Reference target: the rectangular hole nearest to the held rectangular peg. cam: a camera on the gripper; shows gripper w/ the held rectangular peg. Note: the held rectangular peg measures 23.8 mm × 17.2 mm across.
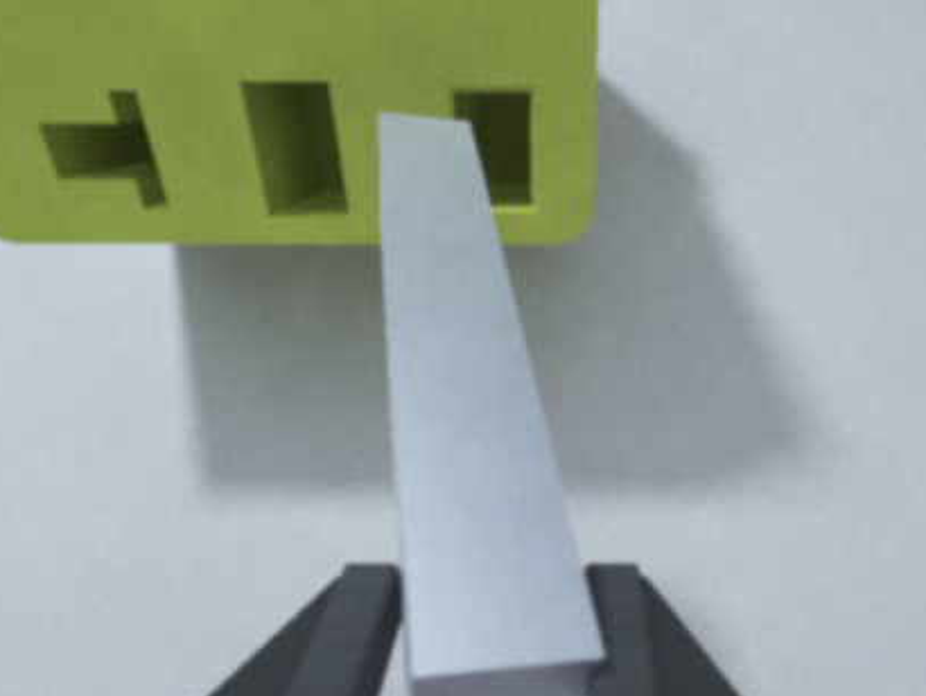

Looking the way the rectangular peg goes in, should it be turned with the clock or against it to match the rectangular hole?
Against it
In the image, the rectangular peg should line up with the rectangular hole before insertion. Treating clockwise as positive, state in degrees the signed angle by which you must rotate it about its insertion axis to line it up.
-9°
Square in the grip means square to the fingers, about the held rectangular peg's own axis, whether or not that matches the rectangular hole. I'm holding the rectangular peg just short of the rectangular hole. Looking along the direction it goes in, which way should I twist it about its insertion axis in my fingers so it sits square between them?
Counterclockwise
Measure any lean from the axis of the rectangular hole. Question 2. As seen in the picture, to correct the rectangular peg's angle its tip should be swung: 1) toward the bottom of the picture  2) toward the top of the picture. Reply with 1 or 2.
1
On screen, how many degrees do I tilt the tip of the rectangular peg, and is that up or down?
19°, down
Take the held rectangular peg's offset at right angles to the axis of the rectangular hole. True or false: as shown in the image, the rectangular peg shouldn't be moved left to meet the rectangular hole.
True
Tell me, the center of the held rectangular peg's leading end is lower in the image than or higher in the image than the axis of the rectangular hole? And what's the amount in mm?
lower, 2.8 mm
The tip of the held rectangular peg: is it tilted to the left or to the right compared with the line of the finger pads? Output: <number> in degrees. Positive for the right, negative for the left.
-11
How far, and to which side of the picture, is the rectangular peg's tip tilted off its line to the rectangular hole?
11° to the left
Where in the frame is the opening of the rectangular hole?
[493, 152]
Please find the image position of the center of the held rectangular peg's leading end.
[422, 179]
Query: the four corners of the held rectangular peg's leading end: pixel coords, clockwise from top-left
[377, 111], [469, 121], [461, 236], [380, 230]
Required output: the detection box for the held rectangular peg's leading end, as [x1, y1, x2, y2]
[377, 111, 469, 236]
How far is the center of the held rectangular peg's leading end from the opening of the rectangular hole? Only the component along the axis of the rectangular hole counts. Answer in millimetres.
Unclear when looking along the axis: about 16 to 35 mm. A look from the side would help.
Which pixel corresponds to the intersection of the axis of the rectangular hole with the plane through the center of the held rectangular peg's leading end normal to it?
[482, 163]
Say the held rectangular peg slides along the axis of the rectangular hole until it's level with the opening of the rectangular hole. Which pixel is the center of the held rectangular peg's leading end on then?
[442, 165]
